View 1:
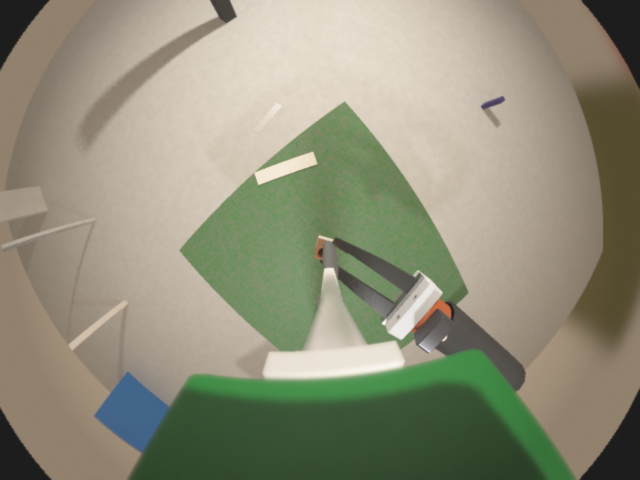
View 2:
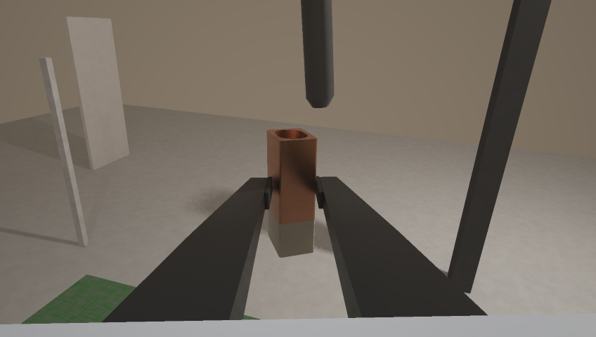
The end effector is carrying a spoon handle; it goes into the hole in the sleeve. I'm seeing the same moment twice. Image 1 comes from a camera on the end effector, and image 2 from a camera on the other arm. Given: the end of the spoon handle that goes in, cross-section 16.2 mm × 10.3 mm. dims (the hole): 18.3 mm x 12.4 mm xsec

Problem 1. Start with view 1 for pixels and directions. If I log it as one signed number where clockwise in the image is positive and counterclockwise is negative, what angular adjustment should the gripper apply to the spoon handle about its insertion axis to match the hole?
-36°

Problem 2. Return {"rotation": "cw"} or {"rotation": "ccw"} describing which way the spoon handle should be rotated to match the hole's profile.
{"rotation": "ccw"}

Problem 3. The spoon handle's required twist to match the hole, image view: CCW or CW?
CCW

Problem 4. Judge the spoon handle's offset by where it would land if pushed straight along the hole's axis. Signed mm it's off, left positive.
-5.4 mm

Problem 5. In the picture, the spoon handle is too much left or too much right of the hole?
Too much right

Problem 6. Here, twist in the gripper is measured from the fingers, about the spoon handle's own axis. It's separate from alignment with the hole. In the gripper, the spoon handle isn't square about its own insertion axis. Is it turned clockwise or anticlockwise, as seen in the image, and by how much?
anticlockwise, 31°

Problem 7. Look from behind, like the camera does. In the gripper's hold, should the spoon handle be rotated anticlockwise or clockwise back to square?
It should be rotated clockwise by 31 degrees.

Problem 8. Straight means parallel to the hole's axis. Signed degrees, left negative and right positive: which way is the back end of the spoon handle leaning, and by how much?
-2°

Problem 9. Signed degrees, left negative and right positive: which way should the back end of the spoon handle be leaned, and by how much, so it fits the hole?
+2°

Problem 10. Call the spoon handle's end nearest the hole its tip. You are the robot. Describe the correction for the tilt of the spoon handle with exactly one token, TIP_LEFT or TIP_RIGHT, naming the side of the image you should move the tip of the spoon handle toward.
TIP_LEFT

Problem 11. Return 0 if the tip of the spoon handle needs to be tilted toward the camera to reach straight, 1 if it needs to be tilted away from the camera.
1

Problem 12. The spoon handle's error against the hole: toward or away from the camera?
Toward
